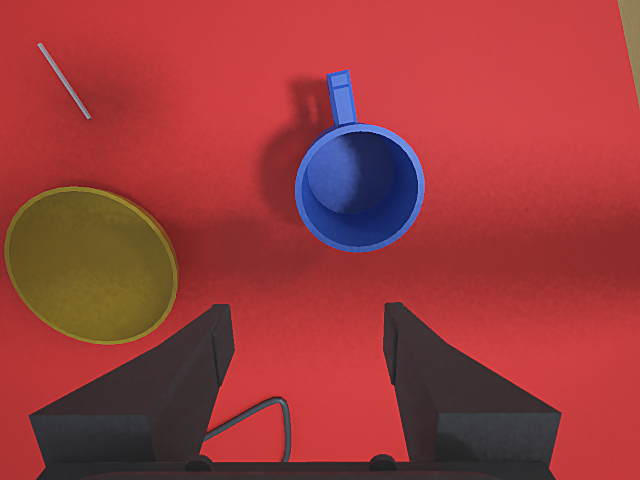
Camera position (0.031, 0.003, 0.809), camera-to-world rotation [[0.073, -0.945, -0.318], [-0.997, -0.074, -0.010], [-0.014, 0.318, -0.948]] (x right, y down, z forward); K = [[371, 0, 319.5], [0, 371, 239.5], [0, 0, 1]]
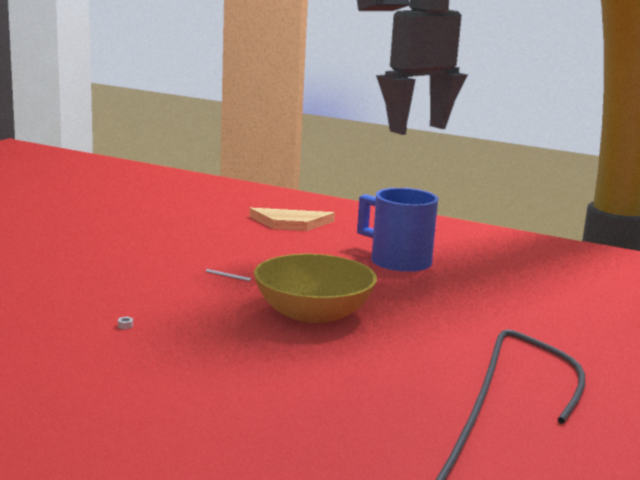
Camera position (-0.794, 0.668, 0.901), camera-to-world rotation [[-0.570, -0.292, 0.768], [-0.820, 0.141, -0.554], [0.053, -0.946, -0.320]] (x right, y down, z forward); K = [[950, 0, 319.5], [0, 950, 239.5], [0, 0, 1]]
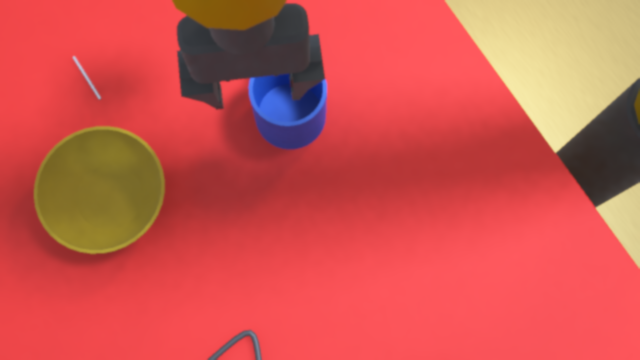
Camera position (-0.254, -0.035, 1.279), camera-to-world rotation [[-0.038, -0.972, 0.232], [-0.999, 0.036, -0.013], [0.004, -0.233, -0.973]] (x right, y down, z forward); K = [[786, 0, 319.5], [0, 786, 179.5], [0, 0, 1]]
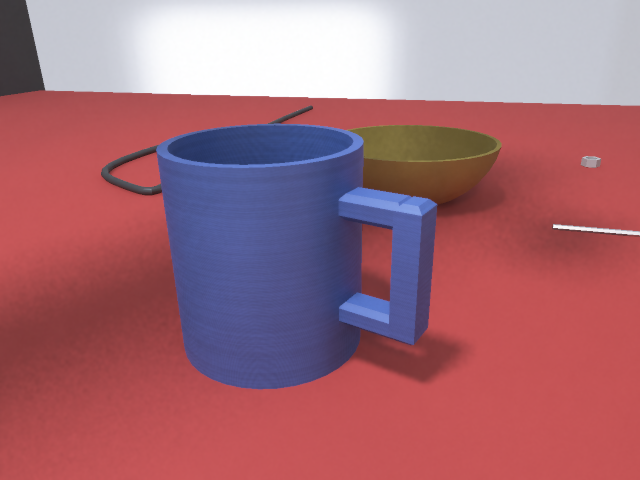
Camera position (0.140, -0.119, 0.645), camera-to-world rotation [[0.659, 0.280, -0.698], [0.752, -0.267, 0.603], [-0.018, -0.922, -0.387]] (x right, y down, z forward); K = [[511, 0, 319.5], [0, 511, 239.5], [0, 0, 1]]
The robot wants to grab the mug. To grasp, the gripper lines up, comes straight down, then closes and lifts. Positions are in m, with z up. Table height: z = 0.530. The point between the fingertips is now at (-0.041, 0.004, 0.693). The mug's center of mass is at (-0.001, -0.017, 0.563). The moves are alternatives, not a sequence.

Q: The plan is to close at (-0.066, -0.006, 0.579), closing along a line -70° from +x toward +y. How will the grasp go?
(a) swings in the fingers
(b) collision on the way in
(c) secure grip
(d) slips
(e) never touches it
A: e

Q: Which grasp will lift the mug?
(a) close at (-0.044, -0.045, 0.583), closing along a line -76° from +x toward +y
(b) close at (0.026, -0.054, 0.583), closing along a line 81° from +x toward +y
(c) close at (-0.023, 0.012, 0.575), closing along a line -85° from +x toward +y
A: (c)

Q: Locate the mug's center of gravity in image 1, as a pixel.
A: (352, 169)

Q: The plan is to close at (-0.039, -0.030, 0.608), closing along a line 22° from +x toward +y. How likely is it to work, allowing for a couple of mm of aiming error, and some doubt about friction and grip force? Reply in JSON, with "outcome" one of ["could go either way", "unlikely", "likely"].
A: {"outcome": "could go either way"}
